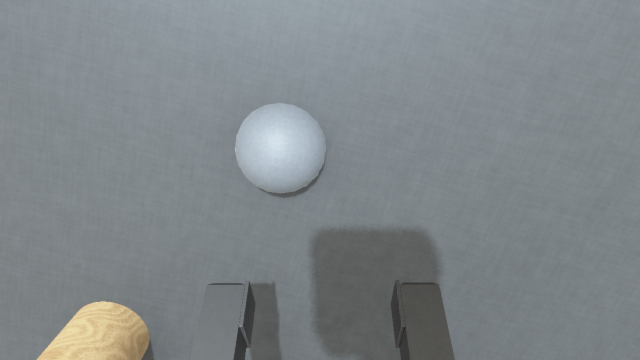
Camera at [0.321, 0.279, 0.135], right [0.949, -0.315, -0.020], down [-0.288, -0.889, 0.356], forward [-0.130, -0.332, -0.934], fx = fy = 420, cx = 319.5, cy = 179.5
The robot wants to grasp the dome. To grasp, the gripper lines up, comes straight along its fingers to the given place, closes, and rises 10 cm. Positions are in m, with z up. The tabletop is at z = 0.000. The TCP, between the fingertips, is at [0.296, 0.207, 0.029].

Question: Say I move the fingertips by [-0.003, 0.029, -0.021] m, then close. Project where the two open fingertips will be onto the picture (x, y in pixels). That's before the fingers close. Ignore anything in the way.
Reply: [222, 184] and [351, 183]

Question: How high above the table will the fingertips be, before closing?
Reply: 0.009 m

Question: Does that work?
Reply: No

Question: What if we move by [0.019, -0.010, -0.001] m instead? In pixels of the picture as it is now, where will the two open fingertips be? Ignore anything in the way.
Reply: [322, 301] and [461, 300]
